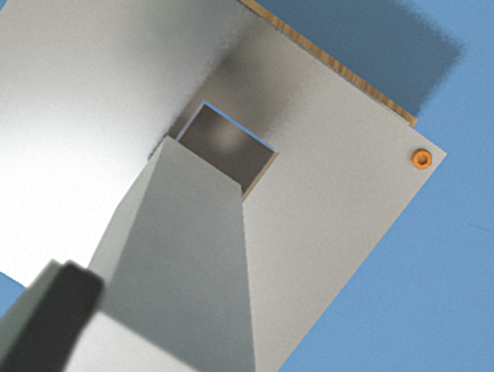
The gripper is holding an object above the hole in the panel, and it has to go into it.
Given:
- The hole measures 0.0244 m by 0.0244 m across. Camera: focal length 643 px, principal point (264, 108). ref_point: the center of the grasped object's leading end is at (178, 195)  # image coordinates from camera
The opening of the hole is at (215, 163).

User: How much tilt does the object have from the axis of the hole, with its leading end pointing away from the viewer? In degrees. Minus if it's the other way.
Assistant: 0.4
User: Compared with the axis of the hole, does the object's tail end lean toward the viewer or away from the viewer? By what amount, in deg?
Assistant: 0.4° toward
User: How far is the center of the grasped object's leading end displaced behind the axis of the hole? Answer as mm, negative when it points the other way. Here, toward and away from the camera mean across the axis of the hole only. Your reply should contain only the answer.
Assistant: 5.9
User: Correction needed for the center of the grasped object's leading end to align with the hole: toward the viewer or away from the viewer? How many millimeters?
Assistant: 5.9 mm toward
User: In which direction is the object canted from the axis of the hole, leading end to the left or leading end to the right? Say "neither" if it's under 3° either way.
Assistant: neither
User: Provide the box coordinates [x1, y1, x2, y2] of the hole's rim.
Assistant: [155, 104, 275, 220]
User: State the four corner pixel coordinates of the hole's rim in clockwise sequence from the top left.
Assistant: (204, 104), (275, 153), (225, 220), (155, 173)
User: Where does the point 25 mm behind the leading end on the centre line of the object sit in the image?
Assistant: (170, 231)
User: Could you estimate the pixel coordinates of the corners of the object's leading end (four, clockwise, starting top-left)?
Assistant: (167, 135), (241, 185), (189, 254), (115, 206)
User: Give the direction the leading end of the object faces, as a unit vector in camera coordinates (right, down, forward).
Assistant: [-0.06, -0.19, 0.98]
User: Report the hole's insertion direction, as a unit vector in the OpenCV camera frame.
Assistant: [-0.04, -0.19, 0.98]
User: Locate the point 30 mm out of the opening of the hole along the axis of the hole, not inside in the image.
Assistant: (211, 197)
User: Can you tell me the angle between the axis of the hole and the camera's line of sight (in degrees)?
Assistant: 16.0
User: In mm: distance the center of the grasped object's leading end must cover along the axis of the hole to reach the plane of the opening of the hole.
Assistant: 15.9 mm
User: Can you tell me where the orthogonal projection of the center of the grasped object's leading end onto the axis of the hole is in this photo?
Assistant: (213, 180)
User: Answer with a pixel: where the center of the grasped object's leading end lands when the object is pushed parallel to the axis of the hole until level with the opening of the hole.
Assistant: (183, 177)
